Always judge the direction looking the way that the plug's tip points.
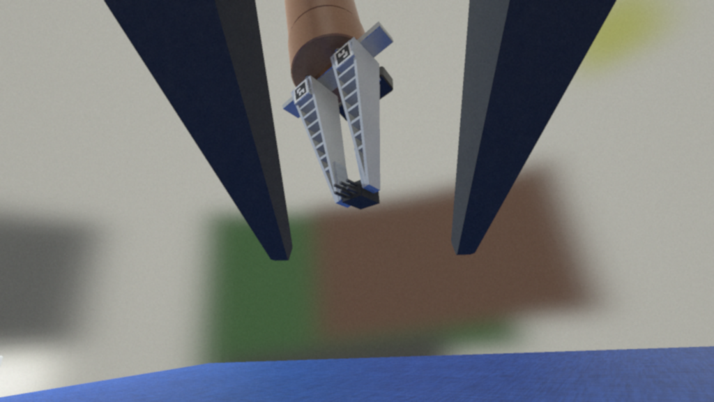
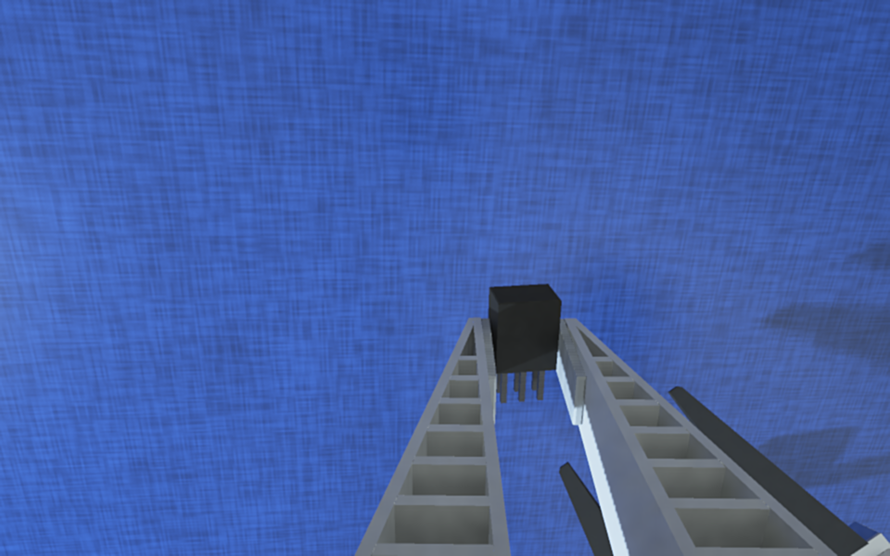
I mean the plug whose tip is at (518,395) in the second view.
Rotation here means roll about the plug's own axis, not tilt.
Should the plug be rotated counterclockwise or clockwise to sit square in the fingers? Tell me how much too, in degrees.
clockwise, 9 degrees

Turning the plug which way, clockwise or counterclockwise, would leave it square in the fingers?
clockwise
